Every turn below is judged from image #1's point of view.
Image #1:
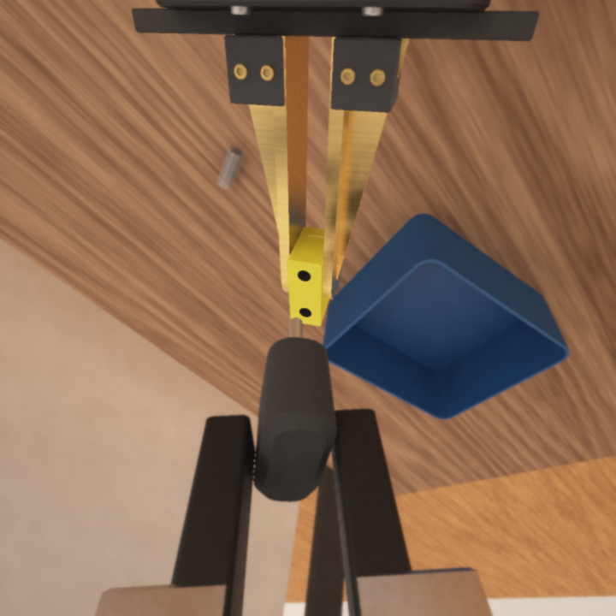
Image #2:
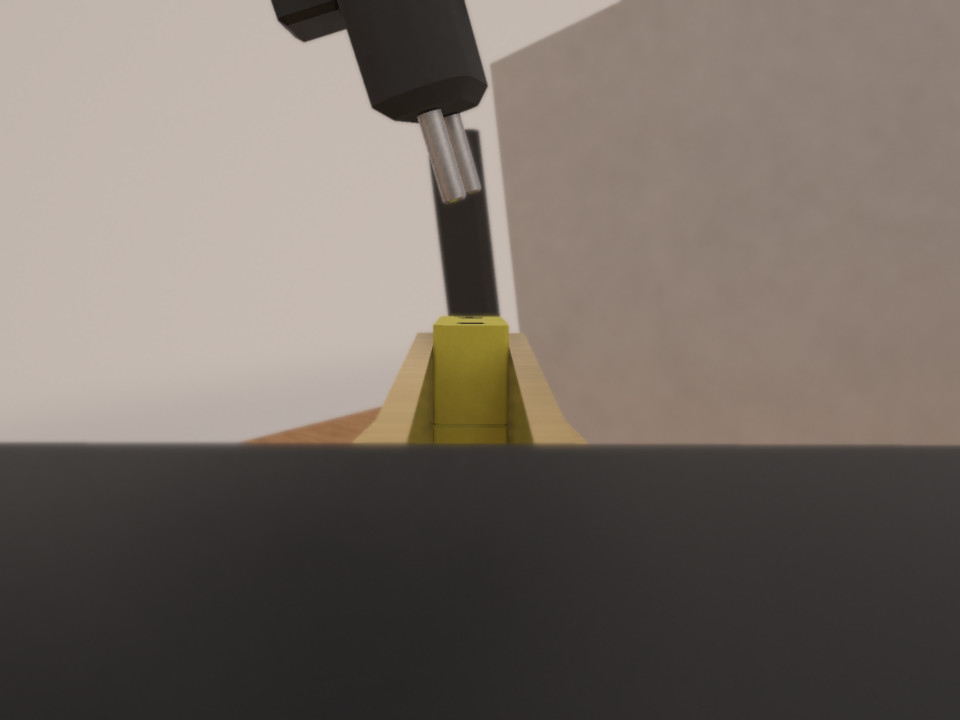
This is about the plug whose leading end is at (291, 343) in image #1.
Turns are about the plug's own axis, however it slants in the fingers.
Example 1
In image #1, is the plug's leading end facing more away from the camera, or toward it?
Away
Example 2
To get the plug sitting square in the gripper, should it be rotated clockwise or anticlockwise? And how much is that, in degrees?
11.8 degrees anticlockwise
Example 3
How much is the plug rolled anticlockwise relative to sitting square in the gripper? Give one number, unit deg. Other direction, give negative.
-11.8
